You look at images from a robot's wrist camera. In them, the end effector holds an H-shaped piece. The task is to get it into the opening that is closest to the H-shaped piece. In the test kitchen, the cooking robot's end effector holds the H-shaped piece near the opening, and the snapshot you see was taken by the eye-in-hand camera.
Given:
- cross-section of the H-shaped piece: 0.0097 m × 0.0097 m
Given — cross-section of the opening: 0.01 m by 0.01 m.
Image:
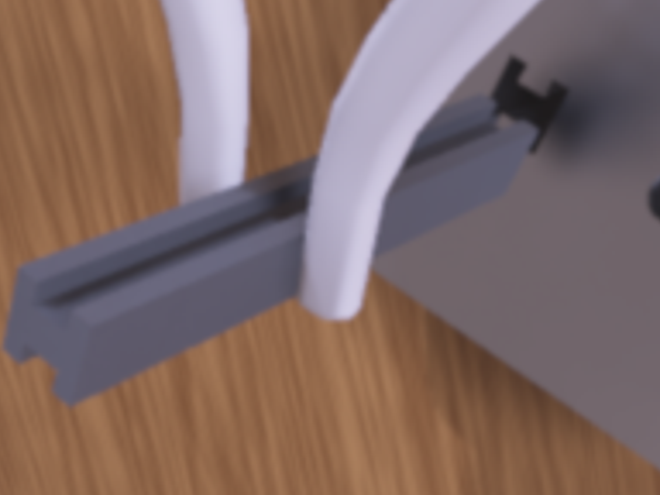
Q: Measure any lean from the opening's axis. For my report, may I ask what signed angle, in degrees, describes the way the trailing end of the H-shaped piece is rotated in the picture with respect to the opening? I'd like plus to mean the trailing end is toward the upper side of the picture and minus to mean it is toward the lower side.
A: -2°

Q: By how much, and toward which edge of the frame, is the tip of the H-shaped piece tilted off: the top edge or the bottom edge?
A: 2° toward the top edge

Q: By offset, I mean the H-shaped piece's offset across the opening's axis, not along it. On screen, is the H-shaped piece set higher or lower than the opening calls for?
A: lower

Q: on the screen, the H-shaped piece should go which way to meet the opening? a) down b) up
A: b

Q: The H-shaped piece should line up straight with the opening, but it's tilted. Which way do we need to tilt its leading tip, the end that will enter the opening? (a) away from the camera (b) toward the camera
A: a

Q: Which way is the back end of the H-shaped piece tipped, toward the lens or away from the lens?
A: Away from the lens
